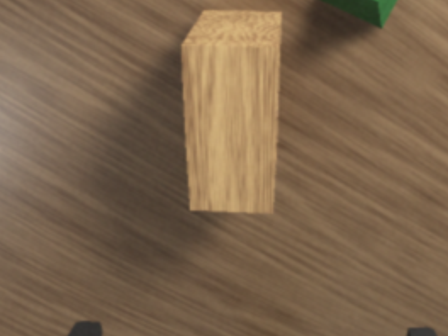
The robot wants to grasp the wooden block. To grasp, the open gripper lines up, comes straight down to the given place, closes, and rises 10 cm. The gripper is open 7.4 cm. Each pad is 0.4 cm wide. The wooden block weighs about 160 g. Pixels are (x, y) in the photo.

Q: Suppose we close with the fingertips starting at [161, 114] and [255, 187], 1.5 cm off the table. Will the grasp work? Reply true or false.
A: false
